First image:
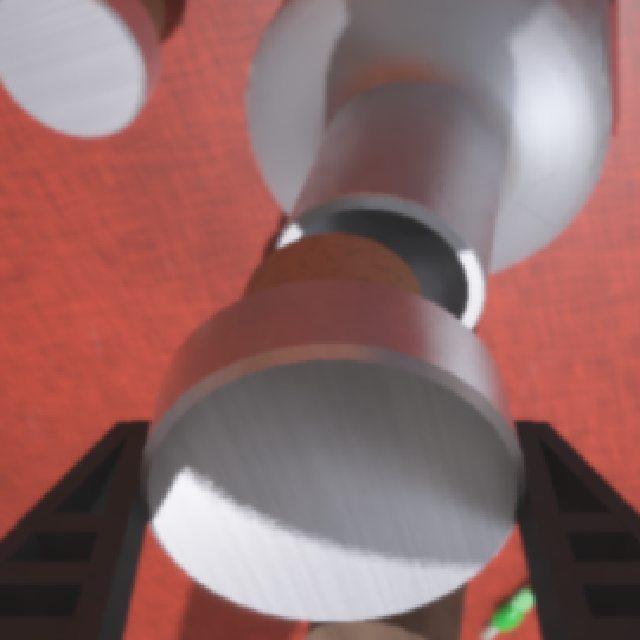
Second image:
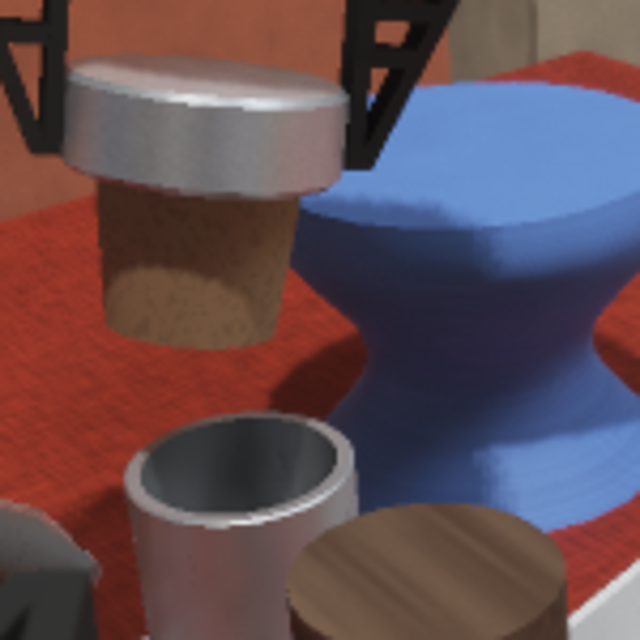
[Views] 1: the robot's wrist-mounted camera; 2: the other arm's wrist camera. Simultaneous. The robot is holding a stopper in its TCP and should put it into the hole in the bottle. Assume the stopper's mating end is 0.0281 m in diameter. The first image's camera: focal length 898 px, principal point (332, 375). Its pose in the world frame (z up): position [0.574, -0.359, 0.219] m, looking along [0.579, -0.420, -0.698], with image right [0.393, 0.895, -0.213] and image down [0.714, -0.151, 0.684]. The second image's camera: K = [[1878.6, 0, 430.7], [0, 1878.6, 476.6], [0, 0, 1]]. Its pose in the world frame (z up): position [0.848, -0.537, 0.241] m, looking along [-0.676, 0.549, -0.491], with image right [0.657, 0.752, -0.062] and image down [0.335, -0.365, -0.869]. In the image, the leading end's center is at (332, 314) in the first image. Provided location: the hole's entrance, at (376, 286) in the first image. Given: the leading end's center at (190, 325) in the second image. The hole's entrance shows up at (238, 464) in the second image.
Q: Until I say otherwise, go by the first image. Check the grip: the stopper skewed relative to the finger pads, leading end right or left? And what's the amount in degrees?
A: 0 degrees
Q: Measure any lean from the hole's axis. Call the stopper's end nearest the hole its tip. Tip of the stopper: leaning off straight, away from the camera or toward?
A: Away
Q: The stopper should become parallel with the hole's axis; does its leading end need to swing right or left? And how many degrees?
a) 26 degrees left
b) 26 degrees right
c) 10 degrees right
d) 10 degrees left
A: c
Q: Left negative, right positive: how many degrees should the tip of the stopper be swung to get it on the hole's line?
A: 10°
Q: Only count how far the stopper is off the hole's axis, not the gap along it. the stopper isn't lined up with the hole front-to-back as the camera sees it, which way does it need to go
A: back, away from the camera
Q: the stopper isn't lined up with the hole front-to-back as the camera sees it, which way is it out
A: forward, toward the camera
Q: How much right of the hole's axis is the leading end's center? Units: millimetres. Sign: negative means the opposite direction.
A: -4.9
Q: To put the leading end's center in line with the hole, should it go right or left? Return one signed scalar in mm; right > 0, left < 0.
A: 4.9
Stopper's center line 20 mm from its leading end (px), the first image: (332, 410)
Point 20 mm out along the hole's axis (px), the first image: (350, 375)
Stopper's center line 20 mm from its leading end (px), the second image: (199, 186)
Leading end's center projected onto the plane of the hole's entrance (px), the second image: (205, 439)
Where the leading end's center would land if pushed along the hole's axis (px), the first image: (359, 233)
